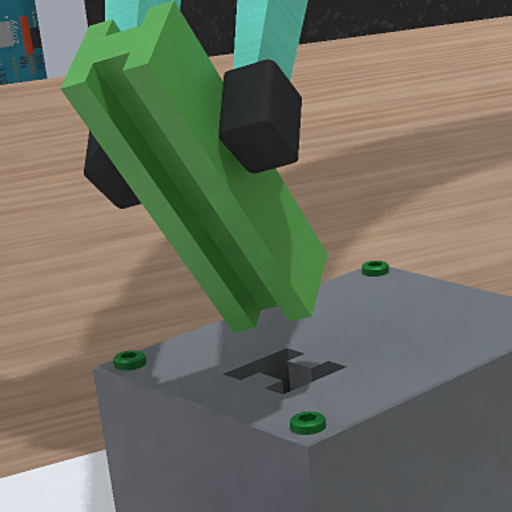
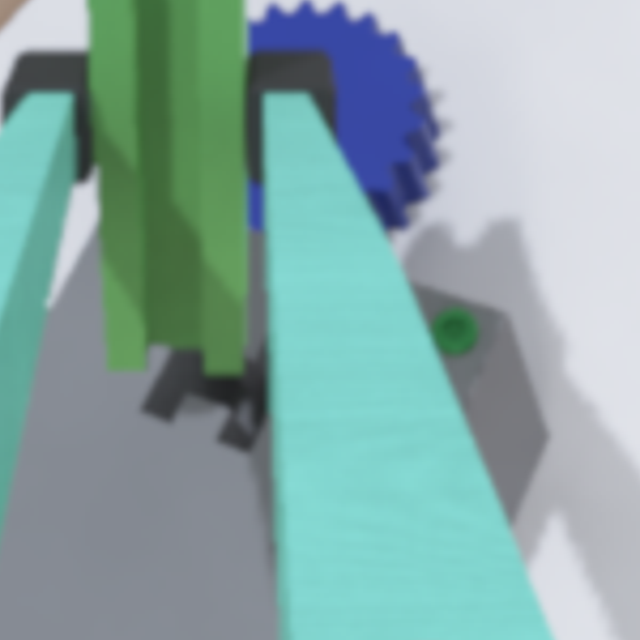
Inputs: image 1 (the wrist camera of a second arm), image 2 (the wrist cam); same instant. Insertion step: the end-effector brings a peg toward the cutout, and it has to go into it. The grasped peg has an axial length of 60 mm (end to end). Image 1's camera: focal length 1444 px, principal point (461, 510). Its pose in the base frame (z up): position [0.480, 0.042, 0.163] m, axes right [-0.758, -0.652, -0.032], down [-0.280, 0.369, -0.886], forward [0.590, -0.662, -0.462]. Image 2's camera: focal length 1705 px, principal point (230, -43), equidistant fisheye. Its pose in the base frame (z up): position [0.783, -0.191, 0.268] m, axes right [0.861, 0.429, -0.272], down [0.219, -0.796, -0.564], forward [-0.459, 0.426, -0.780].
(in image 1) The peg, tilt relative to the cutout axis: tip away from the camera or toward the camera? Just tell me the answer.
Away

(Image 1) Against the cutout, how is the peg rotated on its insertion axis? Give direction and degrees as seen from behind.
Anticlockwise 28.3°

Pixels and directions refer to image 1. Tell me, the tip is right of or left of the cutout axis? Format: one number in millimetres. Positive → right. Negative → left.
+0.7

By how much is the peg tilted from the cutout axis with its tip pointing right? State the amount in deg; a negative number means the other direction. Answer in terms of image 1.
+22.9

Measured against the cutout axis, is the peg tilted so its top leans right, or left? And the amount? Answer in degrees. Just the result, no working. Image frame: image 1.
Left, 22.9 degrees
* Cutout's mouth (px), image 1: (285, 370)
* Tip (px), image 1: (281, 293)
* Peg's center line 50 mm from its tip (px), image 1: (147, 90)
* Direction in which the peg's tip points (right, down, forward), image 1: [0.37, 0.59, 0.72]
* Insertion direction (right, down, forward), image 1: [0.03, 0.89, 0.46]
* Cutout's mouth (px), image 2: (221, 377)
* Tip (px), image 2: (179, 328)
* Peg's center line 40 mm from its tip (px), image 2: (172, 71)
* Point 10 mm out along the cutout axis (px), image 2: (200, 350)
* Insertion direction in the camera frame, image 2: [0.27, 0.56, 0.78]
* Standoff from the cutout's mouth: 16.7 mm
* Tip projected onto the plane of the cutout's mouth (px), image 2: (214, 373)
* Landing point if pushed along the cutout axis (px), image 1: (288, 371)

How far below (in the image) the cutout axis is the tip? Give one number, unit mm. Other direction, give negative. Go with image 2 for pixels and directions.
-0.6
